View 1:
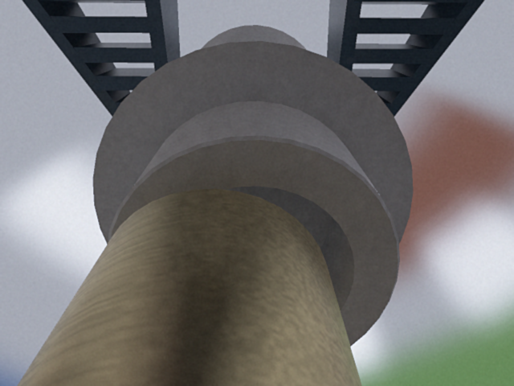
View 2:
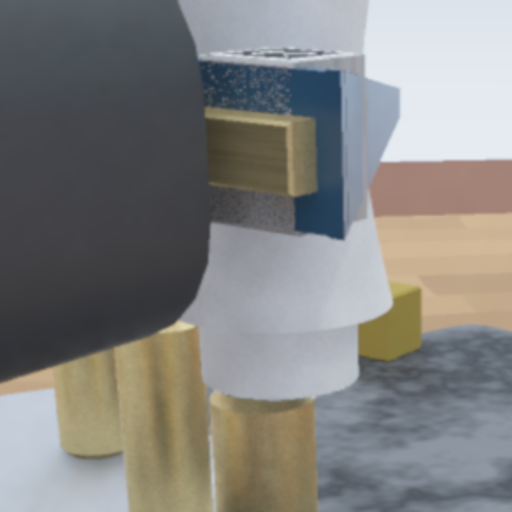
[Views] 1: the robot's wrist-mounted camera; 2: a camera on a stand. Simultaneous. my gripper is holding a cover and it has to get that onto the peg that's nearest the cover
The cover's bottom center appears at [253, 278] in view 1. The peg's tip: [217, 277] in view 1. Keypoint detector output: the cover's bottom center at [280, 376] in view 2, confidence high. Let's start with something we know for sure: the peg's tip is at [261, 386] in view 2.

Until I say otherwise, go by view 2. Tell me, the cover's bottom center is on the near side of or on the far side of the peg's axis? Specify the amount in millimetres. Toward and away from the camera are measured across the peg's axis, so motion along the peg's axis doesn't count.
Near side, 0.8 mm

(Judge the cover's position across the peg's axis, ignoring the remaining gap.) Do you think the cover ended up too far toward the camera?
Yes

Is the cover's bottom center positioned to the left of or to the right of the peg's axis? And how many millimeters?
Right, 3.7 mm
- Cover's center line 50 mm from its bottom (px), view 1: [253, 134]
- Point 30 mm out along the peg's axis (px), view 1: [233, 163]
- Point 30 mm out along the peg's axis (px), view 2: [254, 229]
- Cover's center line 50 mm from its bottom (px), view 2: [270, 103]
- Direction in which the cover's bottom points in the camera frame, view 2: [-0.01, 0.92, 0.40]
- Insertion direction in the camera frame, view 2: [-0.01, 0.92, 0.40]
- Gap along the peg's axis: 2.2 mm
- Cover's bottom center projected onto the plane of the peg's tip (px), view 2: [281, 387]
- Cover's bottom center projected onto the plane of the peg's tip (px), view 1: [253, 292]

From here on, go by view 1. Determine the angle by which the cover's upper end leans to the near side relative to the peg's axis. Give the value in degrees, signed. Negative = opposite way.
0

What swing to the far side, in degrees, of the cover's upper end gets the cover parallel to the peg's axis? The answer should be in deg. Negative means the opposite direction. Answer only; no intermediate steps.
0
